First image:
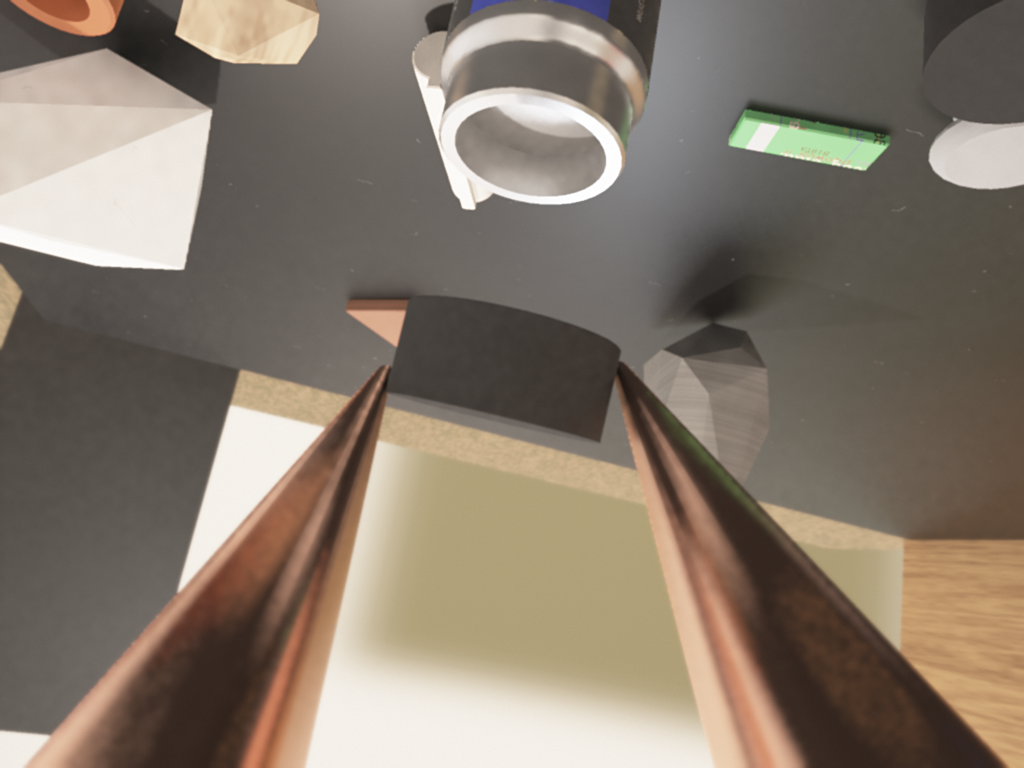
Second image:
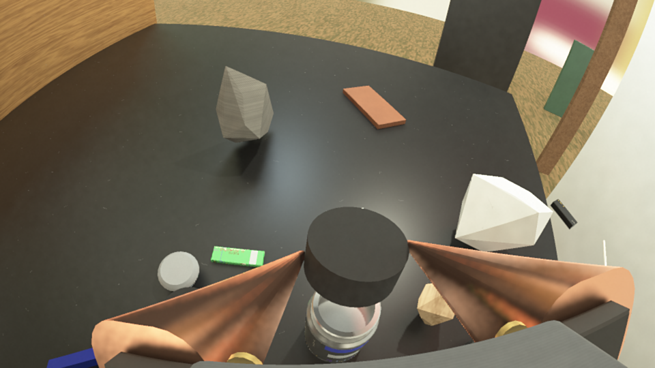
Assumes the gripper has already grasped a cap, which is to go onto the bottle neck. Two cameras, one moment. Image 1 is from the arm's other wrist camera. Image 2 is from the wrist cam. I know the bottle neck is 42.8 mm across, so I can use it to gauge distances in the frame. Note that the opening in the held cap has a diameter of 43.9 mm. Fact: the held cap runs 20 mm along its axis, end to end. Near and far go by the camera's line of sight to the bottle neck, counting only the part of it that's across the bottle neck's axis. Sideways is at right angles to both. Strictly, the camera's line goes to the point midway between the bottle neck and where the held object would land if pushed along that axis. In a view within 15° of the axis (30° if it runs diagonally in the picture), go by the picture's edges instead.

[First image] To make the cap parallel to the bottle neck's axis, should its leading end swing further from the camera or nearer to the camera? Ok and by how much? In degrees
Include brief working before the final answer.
Leading end at (514,327)
20 mm back along its center line: (493,416)
If it were straight, that would be at (498,415)
The difference has a component of 4.1 px further from the camera
At about 1.06 px/mm, that's 4.1 / 1.06 = 3.9 mm
Its tail end leans asin(3.9 / 20) = 11° that way, so its leading end points nearer to the camera
Answer: Further, 11 degrees
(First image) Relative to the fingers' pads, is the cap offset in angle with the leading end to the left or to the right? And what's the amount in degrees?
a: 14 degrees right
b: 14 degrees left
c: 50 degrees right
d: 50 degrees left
a
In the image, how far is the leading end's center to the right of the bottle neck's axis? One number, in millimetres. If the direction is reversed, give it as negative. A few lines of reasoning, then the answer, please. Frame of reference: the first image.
Leading end at (514,327), bottle neck at (530,155)
Gap along the axis ≈ 39.8 mm
Pushed straight on, it lands at (543,169)
Its miss has a component of 15.7 px to the right
Scale that way ≈ 4.34 px/mm
Offset = 15.7 / 4.34 = 3.6 mm
Answer: +3.6
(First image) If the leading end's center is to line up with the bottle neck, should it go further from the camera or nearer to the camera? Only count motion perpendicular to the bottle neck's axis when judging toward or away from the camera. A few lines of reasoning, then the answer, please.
The first image: leading end at (514,327), bottle neck at (530,155)
The second image: leading end at (351,267), bottle neck at (346,305)
Let g be the gap along the axis, d the offset away from the first image's camera, and s the offset to the right in the first image
s ≈ 3.6 mm
In the first image it looks 36.0 mm out along the axis: 0.84 g + 0.55 d - 0.01 s = 36.0
In the second image it looks 18.2 mm out along the axis: 0.38 g + 0.87 d - 0.32 s = 18.2
Solving: g = 39.7 mm, d = 4.9 mm
Answer: Nearer
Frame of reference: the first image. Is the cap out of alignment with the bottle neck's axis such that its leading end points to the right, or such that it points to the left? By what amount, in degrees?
Right, 3 degrees
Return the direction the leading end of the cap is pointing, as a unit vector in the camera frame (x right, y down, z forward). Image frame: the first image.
[0.23, -0.97, 0.06]
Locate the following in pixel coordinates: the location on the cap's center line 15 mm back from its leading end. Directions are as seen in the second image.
(357,247)
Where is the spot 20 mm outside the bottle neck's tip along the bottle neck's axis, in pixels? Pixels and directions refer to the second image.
(352,292)
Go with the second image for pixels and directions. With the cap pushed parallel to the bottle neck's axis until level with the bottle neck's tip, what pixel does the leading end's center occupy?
(341,297)
